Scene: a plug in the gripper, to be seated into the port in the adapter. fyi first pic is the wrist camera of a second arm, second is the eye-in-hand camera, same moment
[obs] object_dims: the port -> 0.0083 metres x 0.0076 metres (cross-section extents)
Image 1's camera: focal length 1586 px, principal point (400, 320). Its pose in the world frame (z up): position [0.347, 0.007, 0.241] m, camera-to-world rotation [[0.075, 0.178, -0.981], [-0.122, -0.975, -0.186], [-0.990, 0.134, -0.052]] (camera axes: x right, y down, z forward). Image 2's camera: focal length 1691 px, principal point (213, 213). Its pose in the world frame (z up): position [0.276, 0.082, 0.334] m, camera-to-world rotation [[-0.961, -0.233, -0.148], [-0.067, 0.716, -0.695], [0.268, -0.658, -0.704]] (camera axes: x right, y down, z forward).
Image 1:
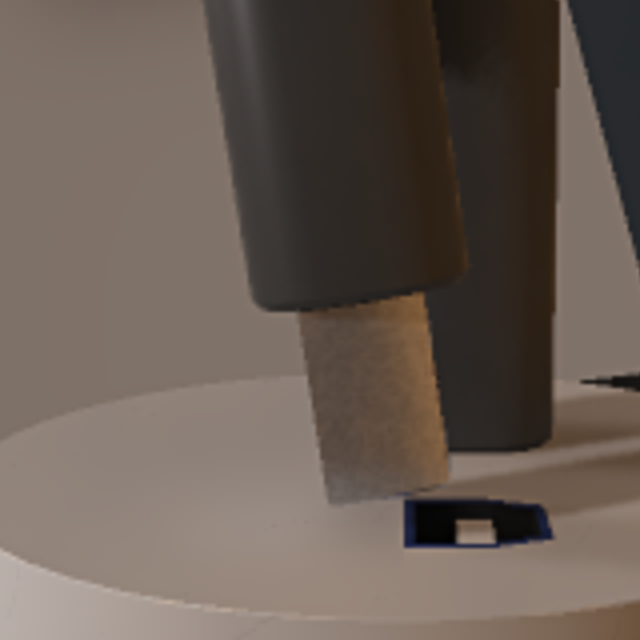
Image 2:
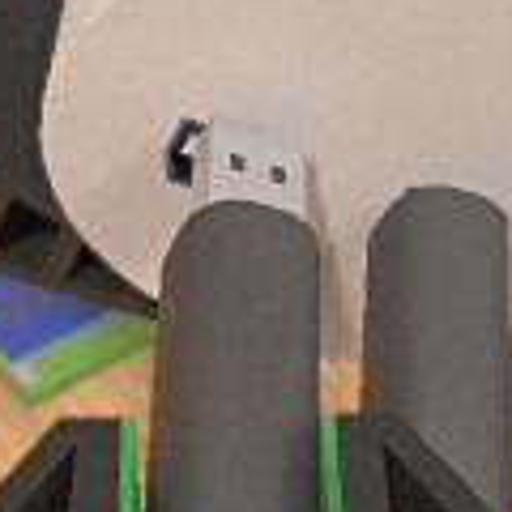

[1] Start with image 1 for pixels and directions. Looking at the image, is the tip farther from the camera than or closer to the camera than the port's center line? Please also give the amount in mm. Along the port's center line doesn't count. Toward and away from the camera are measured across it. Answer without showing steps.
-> Farther, 0.4 mm
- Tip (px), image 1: (391, 481)
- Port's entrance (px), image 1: (476, 522)
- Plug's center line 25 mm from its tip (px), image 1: (328, 73)
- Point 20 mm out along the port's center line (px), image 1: (479, 196)
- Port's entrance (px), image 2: (218, 162)
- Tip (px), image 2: (242, 151)
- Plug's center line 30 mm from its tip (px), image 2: (233, 439)
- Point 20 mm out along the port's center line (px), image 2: (194, 357)
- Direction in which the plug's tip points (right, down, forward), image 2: [0.03, -0.71, 0.71]
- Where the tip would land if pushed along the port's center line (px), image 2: (245, 129)
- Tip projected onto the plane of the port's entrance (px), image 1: (391, 519)
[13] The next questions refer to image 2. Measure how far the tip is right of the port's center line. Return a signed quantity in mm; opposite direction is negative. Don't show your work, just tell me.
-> 1.9
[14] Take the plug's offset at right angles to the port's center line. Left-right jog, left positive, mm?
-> 1.9 mm
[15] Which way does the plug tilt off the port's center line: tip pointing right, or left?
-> Left
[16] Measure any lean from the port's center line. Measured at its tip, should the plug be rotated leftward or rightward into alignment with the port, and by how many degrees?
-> Rightward, 3°
